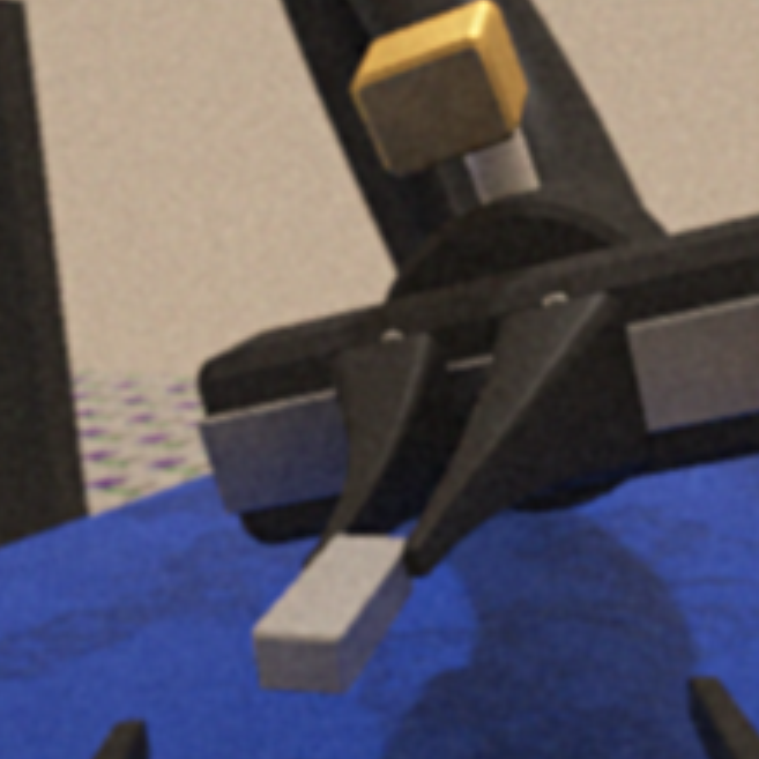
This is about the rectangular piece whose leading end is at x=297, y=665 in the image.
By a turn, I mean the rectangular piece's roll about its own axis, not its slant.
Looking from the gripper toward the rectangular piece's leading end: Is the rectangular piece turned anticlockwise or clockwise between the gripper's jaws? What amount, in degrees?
Anticlockwise, 13°
